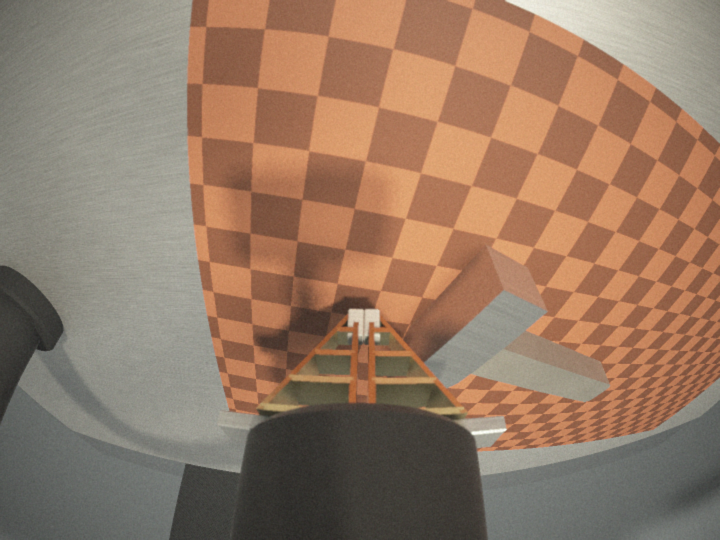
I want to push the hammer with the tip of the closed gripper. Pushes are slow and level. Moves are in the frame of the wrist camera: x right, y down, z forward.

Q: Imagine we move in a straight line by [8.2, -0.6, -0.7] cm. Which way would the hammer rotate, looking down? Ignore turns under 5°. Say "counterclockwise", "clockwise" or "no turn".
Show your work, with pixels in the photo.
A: The push goes from [363, 314] to [539, 300].
In the photo, it goes mostly right.
The center of mass is at [464, 339]. Projected to the push's height, it's at [467, 352].
The push's line passes above the center of mass.
Pushing right, above the center of mass, turns it clockwise.
Answer: clockwise

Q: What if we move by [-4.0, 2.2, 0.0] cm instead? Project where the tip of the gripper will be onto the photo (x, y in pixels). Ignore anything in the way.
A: [276, 359]

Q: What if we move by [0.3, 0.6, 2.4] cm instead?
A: [369, 319]

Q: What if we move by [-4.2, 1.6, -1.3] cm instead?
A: [265, 354]
